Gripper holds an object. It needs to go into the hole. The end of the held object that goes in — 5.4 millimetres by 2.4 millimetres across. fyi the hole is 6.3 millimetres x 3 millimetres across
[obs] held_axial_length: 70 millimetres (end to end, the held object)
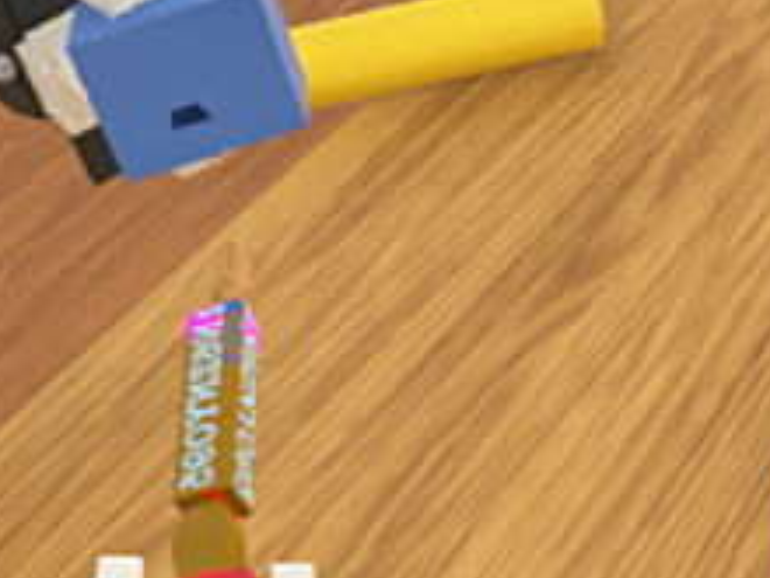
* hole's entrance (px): [188, 115]
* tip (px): [229, 251]
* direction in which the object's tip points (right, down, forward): [0.03, -0.70, 0.72]
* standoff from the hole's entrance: 28.4 mm
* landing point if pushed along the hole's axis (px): [233, 144]
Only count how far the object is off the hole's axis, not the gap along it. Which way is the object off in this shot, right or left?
It's off to the right.
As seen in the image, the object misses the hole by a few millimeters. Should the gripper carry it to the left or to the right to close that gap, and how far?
To the left, 6.5 mm
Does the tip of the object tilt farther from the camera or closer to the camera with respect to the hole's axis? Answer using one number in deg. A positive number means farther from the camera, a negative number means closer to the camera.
-8.5
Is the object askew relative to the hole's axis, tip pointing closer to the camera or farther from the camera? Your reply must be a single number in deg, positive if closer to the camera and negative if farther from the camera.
8.5
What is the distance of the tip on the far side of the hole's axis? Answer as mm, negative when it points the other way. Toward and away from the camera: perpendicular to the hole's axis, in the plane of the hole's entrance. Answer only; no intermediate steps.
4.0
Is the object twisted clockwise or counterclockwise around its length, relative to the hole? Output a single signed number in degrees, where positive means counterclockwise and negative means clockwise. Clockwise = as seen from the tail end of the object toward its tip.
6.3
